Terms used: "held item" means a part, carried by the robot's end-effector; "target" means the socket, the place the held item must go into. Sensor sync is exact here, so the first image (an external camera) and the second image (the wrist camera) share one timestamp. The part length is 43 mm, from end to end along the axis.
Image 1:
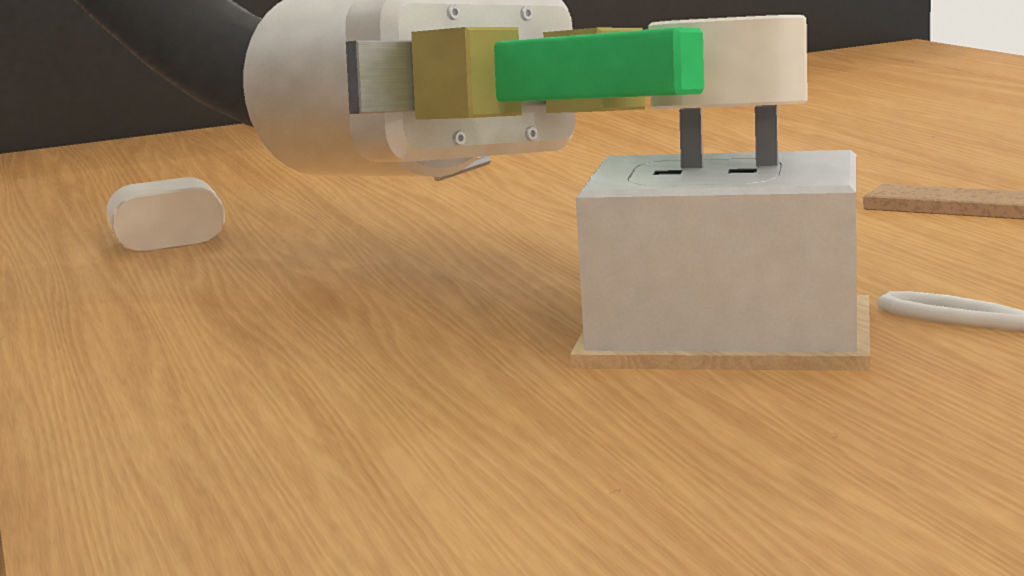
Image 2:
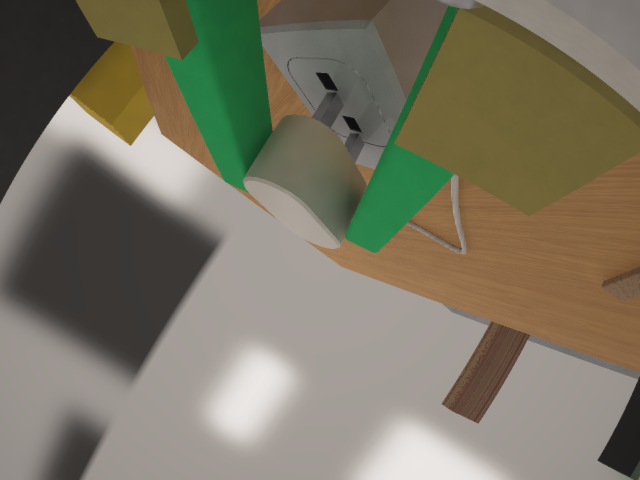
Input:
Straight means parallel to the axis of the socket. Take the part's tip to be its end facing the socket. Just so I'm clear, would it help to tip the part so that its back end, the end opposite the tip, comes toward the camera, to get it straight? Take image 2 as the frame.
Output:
No

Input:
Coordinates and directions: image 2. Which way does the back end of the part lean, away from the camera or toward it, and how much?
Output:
Toward the camera, 7 degrees.

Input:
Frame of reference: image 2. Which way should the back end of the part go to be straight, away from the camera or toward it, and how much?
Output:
Away from the camera, 7 degrees.

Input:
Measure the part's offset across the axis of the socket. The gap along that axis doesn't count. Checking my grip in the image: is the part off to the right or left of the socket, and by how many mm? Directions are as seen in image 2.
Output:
Right, 5.4 mm

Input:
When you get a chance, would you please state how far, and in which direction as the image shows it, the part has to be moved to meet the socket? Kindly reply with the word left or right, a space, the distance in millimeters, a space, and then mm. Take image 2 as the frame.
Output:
left 5.4 mm

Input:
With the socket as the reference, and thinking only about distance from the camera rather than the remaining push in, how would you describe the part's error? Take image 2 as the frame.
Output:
Further from the camera than the target

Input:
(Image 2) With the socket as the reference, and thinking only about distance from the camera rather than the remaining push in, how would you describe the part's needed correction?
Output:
Closer to the camera

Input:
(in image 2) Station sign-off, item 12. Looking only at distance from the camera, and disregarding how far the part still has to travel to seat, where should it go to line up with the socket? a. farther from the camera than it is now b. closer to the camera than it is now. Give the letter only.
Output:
b

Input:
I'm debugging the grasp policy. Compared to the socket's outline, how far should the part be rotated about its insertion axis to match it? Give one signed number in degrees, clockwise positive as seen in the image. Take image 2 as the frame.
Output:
-2°

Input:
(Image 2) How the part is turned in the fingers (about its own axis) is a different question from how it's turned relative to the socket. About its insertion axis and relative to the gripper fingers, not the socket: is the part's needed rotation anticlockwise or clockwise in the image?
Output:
clockwise

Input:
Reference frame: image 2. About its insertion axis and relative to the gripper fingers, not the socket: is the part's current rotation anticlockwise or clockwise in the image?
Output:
anticlockwise

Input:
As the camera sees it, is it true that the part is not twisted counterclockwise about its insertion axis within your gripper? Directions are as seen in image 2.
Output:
No

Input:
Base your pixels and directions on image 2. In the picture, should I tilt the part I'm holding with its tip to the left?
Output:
No
